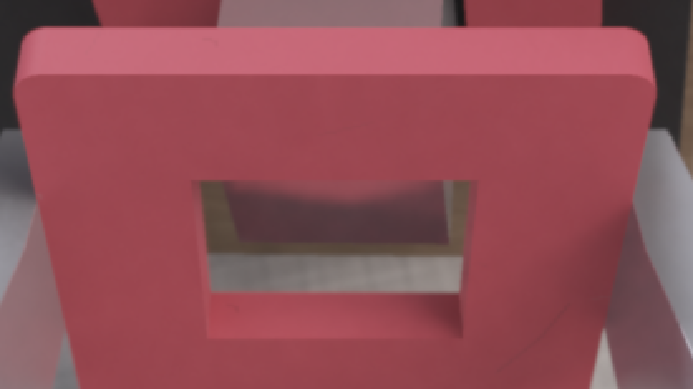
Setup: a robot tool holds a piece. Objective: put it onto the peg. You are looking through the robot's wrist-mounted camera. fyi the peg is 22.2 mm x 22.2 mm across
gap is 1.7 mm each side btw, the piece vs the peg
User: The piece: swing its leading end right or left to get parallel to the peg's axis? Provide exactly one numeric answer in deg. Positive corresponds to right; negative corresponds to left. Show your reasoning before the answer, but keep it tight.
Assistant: Leading end at (334, 217)
10 mm back along its center line: (334, 303)
If it were straight, that would be at (325, 306)
The difference has a component of 9.0 px right
At about 10.77 px/mm, that's 9.0 / 10.77 = 0.8 mm
Its rear end leans asin(0.8 / 10) = 5° that way, so its leading end points left
Answer: 5

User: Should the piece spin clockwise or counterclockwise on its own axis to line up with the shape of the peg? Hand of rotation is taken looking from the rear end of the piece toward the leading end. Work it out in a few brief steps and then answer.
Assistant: Across its leading end, its midline runs from (58, 217) to (611, 217)
Matched to the peg, that would run from (63, 235) to (613, 198)
So it's rolled about 6° clockwise
Answer: counterclockwise

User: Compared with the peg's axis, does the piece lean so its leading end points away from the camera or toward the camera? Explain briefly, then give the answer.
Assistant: If it were straight, the piece would be seen about 56° from end-on
It's seen about 53° from end-on
Its rear end leans 56 - 53 = 3° toward the camera, so its leading end points away from the camera
Answer: away

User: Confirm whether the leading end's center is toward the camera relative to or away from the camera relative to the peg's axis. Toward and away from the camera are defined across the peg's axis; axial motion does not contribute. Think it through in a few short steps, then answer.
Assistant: Leading end at (334, 217), peg at (331, 181)
Gap along the axis ≈ 5.1 mm
Pushed straight on, it lands at (339, 174)
Its miss has a component of 7.7 px toward the camera
Scale that way ≈ 5.83 px/mm
Offset = 7.7 / 5.83 = 1.3 mm
Answer: toward
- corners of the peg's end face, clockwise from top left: (202, 113), (435, 112), (449, 244), (239, 242)
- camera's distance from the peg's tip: 16.2 cm
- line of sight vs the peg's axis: 55°
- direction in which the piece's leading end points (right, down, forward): [0.00, -0.75, 0.66]
